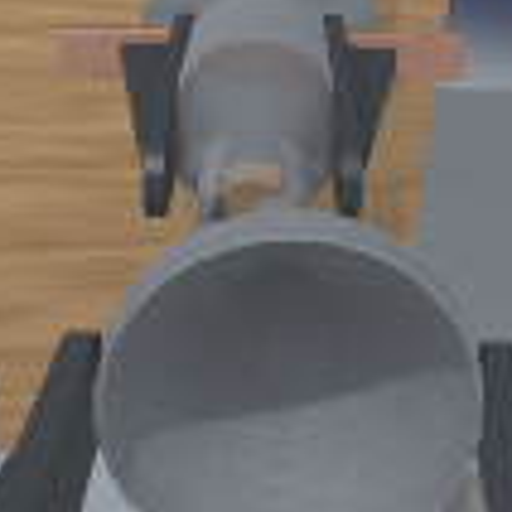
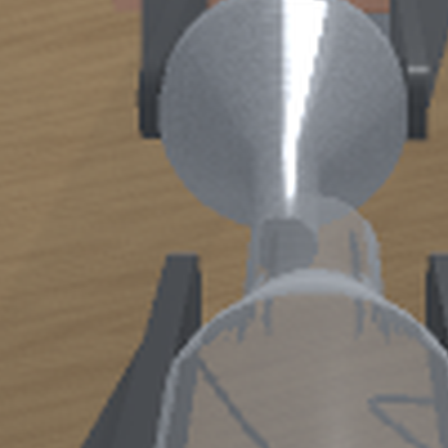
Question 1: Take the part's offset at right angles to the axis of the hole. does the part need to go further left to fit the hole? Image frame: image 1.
yes
